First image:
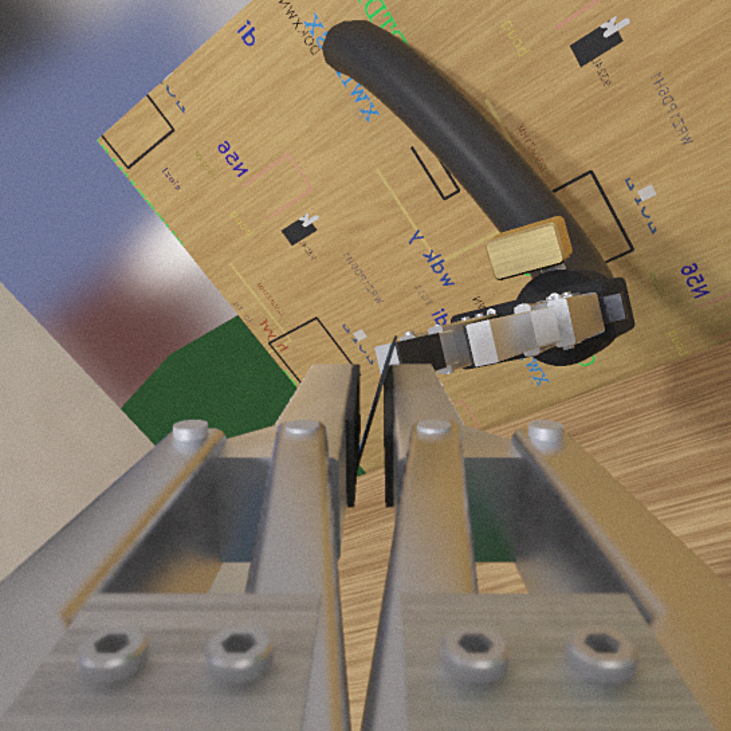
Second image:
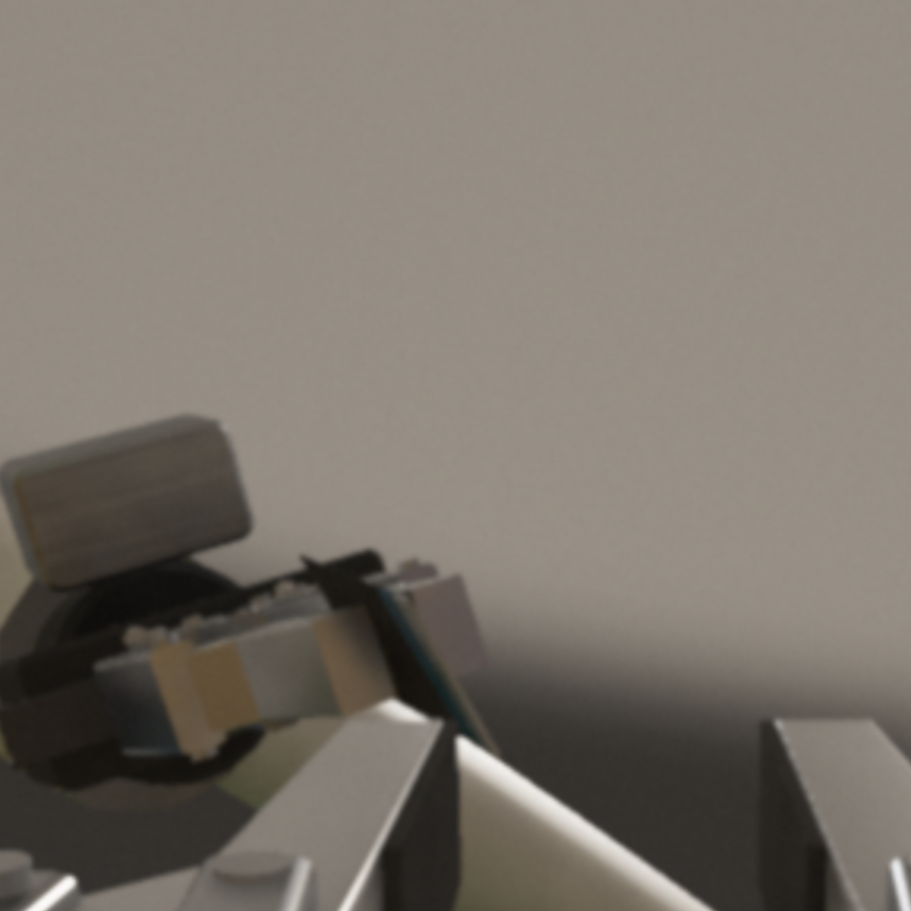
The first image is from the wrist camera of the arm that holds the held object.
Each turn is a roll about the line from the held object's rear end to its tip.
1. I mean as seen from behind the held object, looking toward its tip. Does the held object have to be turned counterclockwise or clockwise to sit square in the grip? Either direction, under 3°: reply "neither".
Counterclockwise
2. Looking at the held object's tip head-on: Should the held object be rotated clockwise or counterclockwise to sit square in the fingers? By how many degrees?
Clockwise, 17°
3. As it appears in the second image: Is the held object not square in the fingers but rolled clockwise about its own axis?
No
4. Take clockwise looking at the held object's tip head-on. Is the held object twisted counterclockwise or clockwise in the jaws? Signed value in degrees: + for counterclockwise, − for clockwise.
17
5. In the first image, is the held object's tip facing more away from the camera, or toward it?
Away
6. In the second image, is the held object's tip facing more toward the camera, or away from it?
Toward
